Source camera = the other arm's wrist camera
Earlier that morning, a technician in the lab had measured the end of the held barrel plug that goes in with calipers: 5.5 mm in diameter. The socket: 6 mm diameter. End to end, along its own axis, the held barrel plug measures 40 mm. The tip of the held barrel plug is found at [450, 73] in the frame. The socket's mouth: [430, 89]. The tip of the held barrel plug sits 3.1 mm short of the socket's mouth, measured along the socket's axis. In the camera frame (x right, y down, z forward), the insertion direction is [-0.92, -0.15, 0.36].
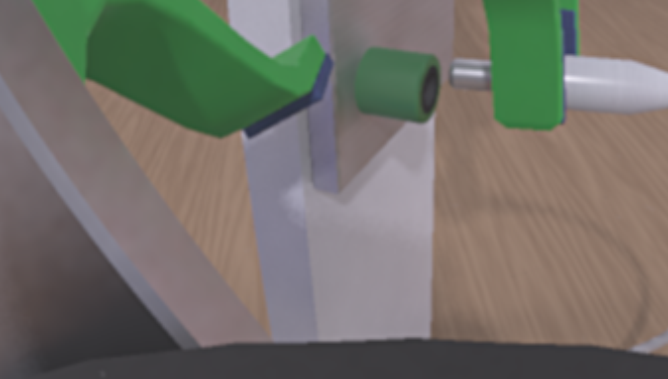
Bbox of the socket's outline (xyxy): [424, 73, 435, 106]
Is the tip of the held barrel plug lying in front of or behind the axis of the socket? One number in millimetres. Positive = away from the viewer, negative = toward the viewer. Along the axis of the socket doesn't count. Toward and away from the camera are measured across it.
1
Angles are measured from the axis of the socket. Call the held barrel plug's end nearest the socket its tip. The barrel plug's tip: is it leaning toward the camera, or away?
toward
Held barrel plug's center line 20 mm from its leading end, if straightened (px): [559, 89]
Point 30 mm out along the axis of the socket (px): [595, 115]
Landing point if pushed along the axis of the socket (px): [434, 70]
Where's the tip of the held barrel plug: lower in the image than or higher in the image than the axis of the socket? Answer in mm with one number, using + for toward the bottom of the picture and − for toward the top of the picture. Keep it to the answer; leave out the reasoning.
-3
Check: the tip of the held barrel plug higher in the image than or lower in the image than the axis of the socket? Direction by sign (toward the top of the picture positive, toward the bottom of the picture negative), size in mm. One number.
3
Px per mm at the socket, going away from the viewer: 1.8
